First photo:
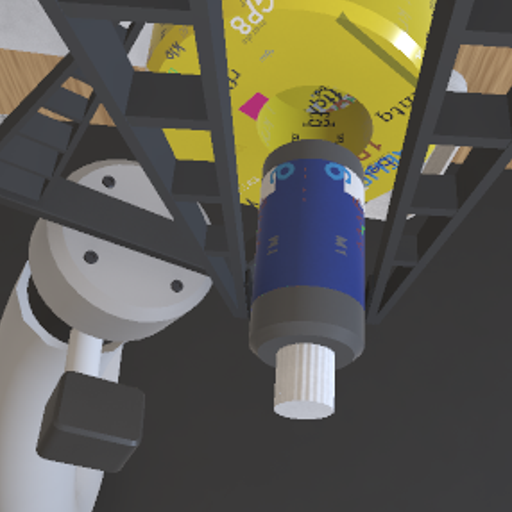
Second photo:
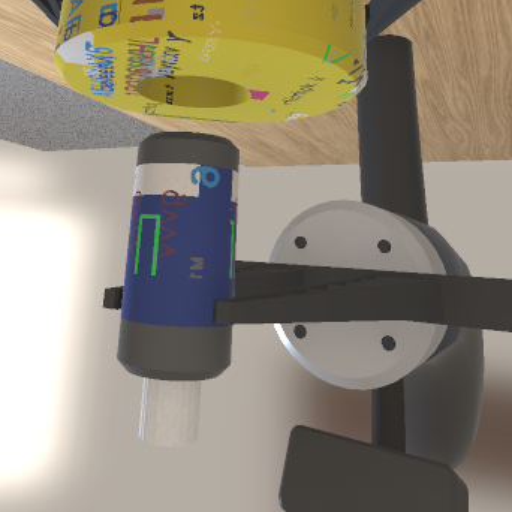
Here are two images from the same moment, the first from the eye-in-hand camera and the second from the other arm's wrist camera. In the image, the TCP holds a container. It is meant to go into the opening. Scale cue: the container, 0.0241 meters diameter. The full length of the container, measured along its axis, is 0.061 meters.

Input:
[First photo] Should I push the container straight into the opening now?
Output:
Yes. It's lined up and straight, so slide it straight in.
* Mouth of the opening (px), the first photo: (315, 129)
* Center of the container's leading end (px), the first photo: (313, 167)
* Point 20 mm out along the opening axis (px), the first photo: (312, 195)
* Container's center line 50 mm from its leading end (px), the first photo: (305, 360)
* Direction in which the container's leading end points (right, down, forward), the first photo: [0.02, -0.91, 0.42]
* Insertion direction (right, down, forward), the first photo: [0.02, -0.91, 0.42]
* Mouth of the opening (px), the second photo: (193, 93)
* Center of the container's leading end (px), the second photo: (189, 140)
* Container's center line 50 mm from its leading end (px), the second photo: (172, 376)
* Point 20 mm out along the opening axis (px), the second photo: (187, 175)
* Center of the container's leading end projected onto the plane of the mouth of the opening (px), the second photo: (193, 93)
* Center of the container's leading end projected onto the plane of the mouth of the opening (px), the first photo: (315, 129)
